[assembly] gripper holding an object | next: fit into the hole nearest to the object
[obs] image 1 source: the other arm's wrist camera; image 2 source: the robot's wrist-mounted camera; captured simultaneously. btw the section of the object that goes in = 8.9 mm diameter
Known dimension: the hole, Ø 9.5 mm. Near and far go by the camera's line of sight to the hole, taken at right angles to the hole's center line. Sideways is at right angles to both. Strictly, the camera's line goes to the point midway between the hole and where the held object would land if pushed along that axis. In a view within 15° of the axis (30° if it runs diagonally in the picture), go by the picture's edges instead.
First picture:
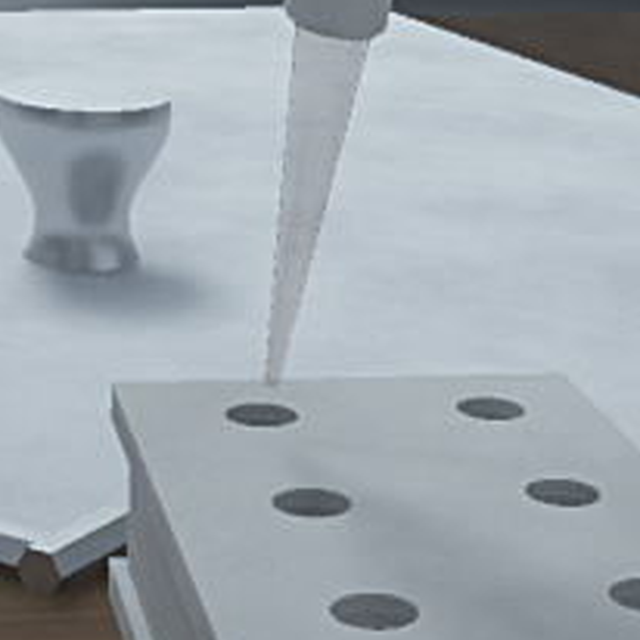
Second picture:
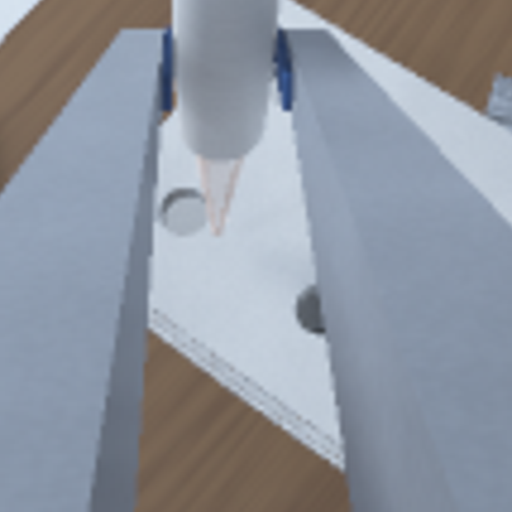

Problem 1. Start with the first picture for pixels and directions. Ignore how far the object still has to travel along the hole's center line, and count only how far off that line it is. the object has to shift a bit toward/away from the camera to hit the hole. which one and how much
away, 10 mm
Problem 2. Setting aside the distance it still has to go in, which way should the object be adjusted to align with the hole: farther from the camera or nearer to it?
Farther
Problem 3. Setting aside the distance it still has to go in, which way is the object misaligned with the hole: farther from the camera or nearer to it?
Nearer
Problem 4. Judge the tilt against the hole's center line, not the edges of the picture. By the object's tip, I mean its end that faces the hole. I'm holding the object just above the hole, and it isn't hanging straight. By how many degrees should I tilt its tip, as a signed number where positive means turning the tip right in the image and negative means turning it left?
7°
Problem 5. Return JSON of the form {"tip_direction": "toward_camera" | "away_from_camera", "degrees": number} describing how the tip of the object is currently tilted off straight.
{"tip_direction": "away_from_camera", "degrees": 6}
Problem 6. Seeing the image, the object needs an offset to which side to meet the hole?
The left
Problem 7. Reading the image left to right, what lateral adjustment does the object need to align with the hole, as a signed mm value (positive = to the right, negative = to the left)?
-1 mm
